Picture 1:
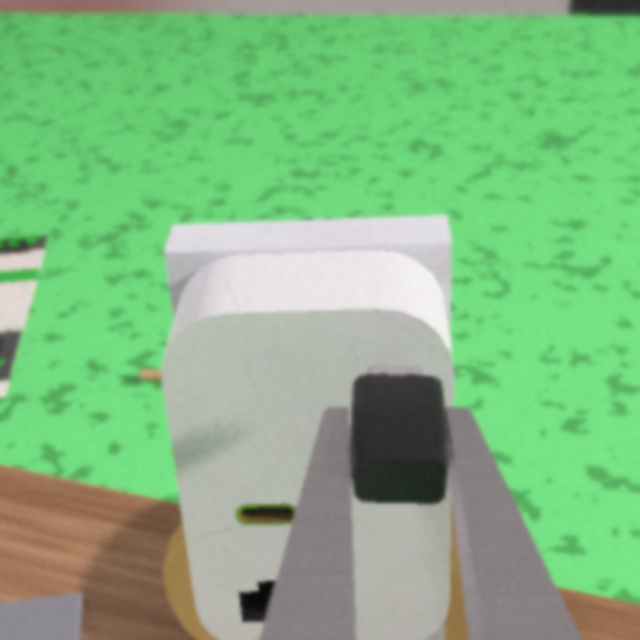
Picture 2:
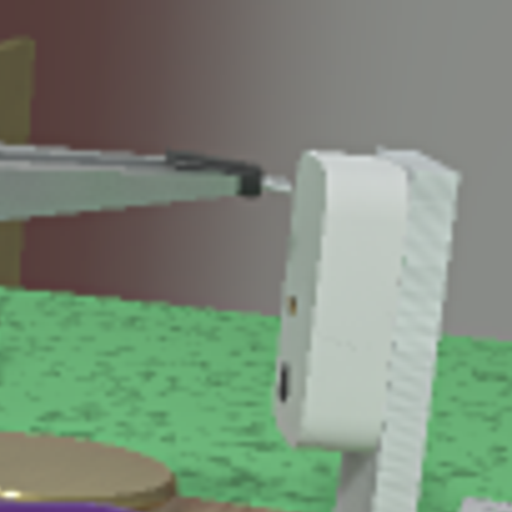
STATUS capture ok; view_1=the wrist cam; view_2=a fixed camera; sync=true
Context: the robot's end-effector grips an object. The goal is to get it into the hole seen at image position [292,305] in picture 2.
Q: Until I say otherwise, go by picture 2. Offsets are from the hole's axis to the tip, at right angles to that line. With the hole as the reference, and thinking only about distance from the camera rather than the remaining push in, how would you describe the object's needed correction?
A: Further from the camera
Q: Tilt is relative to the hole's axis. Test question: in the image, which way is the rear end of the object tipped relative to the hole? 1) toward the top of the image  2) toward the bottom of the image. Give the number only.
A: 1
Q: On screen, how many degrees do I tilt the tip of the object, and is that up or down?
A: 5°, up
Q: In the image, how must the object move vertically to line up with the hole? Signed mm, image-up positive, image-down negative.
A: -26.8 mm
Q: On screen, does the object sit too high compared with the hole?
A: Yes
